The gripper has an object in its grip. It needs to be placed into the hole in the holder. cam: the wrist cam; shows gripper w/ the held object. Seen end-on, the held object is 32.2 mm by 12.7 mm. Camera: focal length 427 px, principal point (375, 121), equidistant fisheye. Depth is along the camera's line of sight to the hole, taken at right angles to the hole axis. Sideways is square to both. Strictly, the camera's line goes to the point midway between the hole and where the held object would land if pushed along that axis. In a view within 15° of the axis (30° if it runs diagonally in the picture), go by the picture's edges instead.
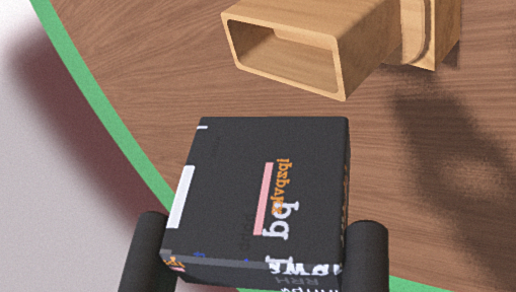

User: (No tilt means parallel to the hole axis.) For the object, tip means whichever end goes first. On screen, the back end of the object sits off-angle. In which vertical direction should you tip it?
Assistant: Up
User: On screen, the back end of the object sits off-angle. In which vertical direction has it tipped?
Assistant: Down
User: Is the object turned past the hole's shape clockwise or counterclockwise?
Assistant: clockwise
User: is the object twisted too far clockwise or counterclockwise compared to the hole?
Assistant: clockwise
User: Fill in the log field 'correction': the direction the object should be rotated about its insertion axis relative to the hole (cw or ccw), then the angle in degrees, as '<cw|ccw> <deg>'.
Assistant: ccw 6
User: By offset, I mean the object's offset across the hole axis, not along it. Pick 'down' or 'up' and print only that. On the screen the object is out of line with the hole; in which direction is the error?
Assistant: down
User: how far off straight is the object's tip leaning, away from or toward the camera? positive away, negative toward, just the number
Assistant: +18°
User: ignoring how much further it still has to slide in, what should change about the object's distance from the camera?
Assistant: make it farther
